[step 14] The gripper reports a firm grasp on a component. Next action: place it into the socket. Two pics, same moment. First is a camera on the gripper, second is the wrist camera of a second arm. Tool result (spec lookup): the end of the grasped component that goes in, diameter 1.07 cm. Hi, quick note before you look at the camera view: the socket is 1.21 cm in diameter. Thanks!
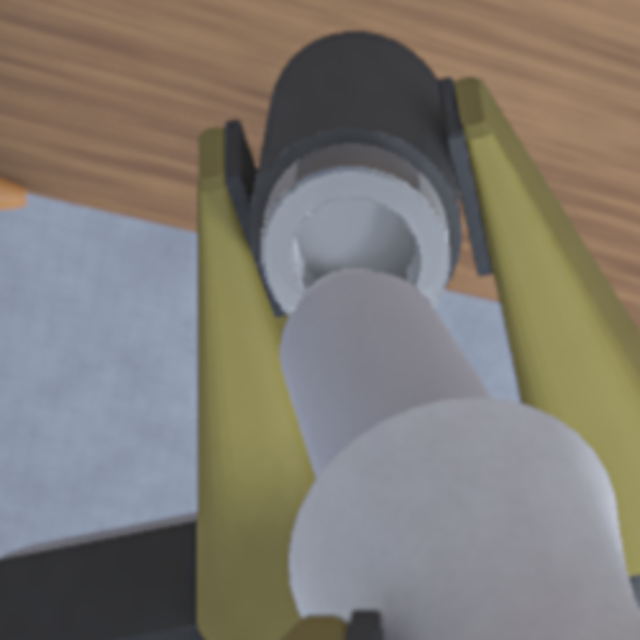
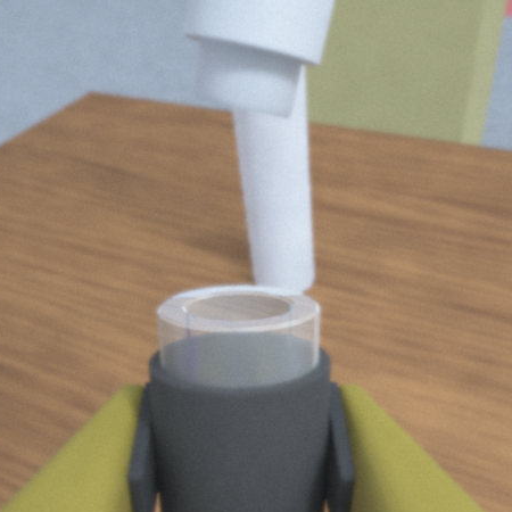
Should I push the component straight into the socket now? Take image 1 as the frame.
Not yet. Swing the component's rear end 12° left and 3° away from the camera, pivoting on its tip. Move the component 0.003 m away from the camera. Then guide it straight in.
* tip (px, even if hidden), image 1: (351, 325)
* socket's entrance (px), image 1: (355, 260)
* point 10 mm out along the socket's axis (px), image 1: (354, 304)
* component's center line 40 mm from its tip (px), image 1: (464, 565)
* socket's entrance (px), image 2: (238, 304)
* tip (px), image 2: (241, 108)
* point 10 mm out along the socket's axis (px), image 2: (236, 214)
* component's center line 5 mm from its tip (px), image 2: (250, 56)
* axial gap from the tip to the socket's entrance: 0.020 m
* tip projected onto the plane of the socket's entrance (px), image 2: (244, 297)
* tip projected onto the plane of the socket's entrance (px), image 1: (355, 232)
